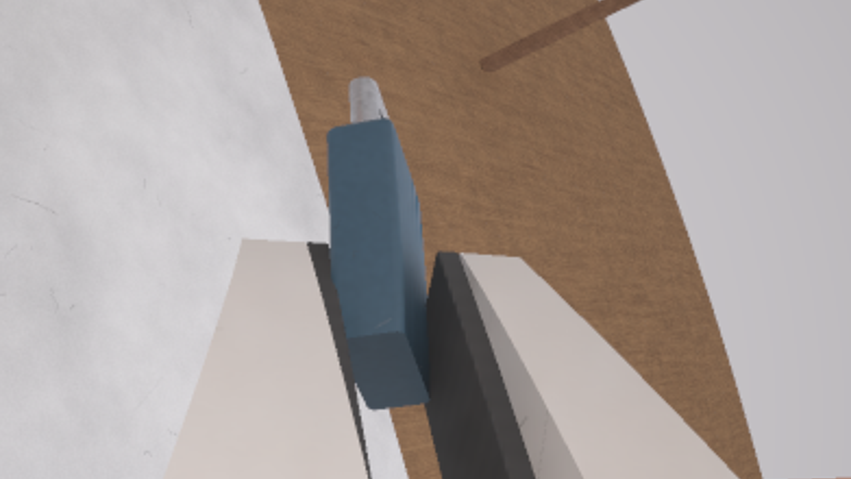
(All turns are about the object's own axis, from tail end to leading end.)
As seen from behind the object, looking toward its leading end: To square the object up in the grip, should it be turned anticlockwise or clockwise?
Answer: Clockwise
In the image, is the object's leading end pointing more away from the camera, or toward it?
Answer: Away
